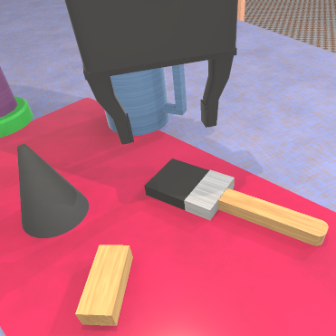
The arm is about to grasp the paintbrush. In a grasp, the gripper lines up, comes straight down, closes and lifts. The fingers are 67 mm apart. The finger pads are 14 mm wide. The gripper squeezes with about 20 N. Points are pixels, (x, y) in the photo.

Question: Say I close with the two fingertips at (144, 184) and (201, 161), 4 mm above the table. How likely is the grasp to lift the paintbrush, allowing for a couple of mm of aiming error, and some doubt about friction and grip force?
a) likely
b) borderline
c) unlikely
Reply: c
